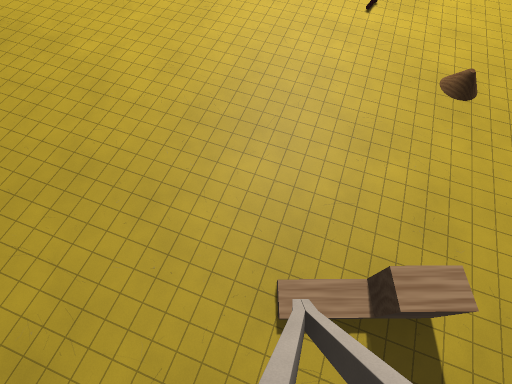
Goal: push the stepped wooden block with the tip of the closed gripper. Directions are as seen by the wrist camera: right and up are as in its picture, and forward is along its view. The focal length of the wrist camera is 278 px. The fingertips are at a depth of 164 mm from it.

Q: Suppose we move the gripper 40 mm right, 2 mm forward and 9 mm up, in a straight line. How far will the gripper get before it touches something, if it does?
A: All the way
